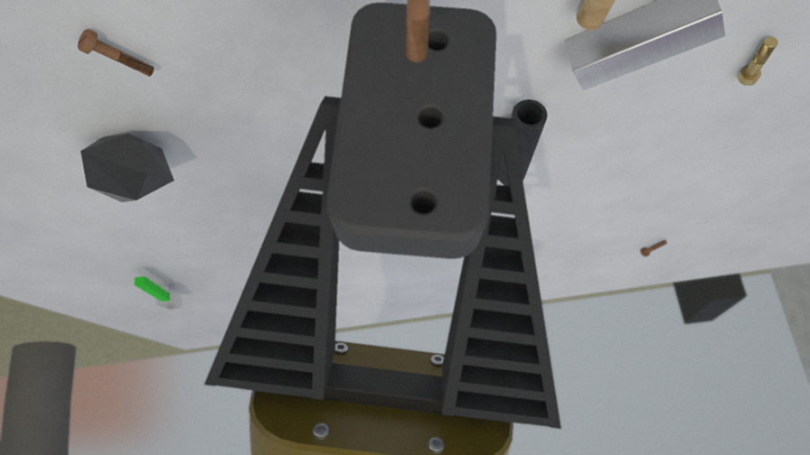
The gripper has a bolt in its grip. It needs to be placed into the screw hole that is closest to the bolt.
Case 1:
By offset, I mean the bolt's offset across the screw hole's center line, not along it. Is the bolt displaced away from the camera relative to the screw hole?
Yes
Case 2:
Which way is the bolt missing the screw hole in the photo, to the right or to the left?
It's missing it to the left.
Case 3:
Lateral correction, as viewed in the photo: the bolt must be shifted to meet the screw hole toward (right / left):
Right
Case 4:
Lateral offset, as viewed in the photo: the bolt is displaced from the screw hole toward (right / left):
Left
